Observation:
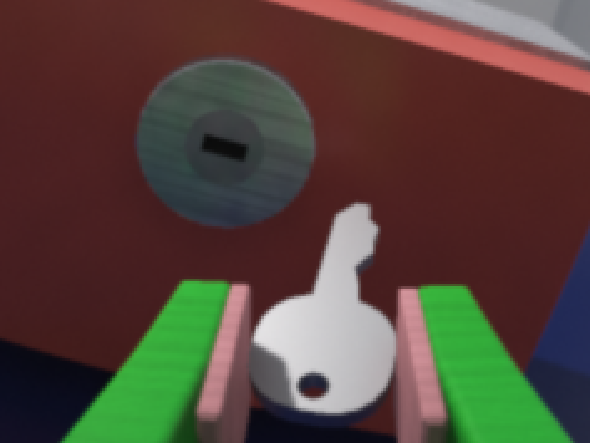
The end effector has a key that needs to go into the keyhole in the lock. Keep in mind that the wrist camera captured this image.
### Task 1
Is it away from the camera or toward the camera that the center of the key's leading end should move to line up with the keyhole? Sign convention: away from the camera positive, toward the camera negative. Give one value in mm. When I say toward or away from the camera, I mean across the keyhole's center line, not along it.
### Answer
-6.4

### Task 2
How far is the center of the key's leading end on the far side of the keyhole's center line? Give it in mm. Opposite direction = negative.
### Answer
6.4

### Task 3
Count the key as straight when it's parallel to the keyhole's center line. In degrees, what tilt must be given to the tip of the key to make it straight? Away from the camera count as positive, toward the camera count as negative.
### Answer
+21°

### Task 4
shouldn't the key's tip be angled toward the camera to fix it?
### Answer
no

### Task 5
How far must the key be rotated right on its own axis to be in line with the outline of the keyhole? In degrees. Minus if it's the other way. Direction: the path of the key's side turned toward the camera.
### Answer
16

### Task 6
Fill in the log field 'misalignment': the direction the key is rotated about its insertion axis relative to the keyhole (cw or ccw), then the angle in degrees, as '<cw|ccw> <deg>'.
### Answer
ccw 16

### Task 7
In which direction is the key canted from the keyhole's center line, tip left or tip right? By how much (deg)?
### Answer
Right, 14°

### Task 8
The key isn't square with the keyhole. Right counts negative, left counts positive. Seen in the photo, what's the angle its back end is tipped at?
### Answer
14°

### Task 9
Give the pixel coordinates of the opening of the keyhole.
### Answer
(224, 147)

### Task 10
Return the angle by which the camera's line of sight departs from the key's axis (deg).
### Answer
45°

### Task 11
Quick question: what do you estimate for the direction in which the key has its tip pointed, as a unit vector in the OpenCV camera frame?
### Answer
[0.21, -0.55, 0.81]

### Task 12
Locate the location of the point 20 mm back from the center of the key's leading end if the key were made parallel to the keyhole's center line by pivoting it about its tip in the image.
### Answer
(375, 273)

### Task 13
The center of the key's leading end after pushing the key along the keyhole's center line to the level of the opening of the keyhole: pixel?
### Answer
(357, 183)
